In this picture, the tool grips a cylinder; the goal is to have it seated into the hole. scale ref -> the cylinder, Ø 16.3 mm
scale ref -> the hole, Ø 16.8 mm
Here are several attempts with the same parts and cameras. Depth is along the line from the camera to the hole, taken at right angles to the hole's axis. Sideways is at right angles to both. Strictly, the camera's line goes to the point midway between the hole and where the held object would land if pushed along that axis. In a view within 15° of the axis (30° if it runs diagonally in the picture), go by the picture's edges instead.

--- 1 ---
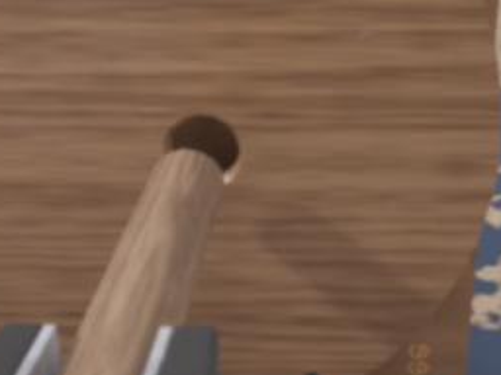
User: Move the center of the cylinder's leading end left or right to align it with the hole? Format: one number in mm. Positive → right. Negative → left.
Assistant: 0.8
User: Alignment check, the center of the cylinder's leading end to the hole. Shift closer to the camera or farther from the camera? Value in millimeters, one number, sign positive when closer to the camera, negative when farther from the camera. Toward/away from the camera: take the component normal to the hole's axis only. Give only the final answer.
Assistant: 2.5
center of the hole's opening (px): (203, 152)
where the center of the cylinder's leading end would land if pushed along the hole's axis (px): (197, 159)
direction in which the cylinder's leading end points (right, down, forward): [0.05, -0.46, 0.89]
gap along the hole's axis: 11.3 mm

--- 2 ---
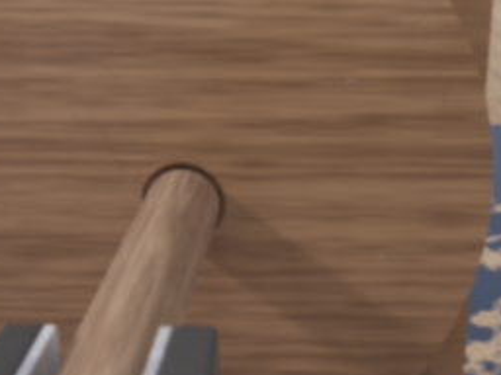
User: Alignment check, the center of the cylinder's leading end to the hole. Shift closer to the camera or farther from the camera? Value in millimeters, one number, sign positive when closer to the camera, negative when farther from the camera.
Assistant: 0.1
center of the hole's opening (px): (184, 201)
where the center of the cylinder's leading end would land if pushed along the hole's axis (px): (184, 201)
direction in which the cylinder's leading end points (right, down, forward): [0.02, -0.38, 0.92]
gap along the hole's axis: 0.2 mm

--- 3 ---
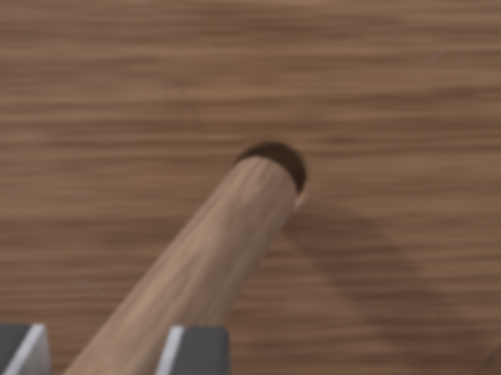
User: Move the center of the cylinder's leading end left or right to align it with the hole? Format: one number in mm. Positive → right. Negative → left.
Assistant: 2.0
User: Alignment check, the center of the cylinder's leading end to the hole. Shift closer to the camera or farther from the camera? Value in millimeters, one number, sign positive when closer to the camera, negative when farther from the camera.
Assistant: -0.7
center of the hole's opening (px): (271, 180)
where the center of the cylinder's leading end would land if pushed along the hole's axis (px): (262, 177)
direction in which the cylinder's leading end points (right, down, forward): [0.28, -0.43, 0.86]
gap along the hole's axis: 8.0 mm

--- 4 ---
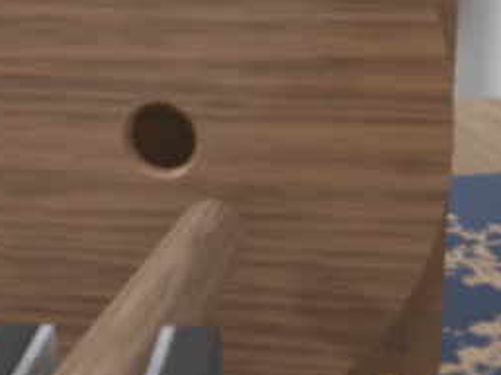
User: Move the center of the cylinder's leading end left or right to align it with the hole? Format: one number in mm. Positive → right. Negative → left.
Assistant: -15.4
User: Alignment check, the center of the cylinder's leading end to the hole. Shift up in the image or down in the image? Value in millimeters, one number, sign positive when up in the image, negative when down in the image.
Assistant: 18.3
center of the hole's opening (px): (161, 140)
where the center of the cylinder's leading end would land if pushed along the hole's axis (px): (226, 214)
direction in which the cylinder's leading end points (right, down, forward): [0.12, -0.26, 0.96]
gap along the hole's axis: 12.8 mm

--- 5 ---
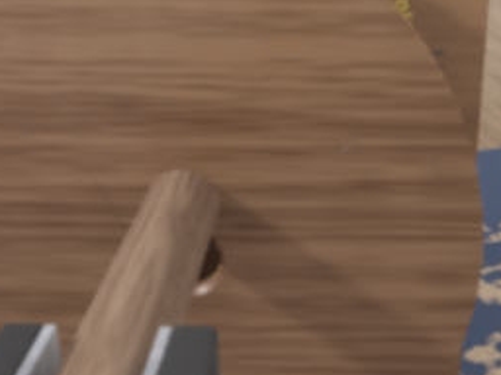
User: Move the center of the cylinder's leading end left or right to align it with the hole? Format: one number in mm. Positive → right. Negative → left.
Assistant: 4.9
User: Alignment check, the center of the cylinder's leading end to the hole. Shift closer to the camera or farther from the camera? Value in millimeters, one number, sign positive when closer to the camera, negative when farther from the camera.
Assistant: -15.0
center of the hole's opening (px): (184, 261)
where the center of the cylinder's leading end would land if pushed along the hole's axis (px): (184, 201)
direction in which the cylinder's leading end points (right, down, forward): [0.02, -0.38, 0.92]
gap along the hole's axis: 0.1 mm

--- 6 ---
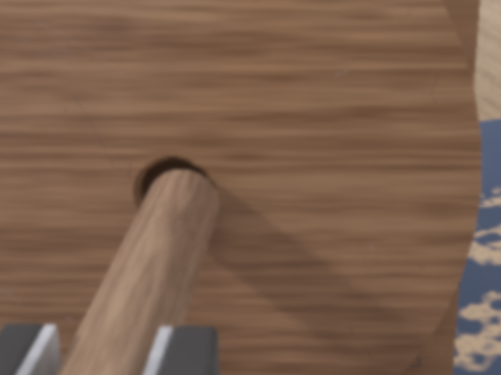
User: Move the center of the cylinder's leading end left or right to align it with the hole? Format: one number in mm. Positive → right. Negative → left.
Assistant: -2.4
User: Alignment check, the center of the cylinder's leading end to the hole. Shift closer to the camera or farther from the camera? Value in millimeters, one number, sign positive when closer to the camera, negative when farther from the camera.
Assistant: 0.1
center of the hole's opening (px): (175, 194)
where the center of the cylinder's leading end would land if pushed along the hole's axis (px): (185, 198)
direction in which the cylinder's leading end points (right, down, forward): [0.02, -0.38, 0.92]
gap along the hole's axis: 1.6 mm

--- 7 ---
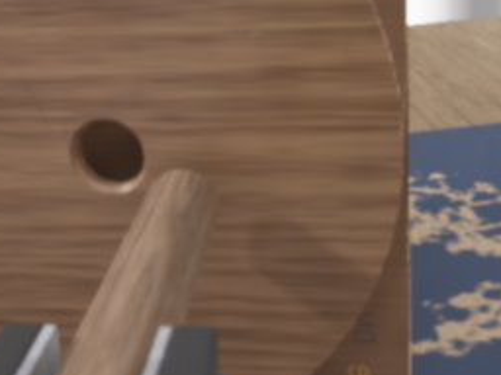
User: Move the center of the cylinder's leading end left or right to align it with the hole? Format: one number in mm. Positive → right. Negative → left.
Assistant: -20.5
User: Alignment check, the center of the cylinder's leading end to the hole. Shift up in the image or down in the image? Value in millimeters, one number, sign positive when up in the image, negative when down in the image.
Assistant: 6.6
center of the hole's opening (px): (108, 156)
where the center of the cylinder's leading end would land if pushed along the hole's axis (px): (194, 186)
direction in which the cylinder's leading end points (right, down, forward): [0.02, -0.38, 0.92]
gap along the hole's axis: 9.0 mm
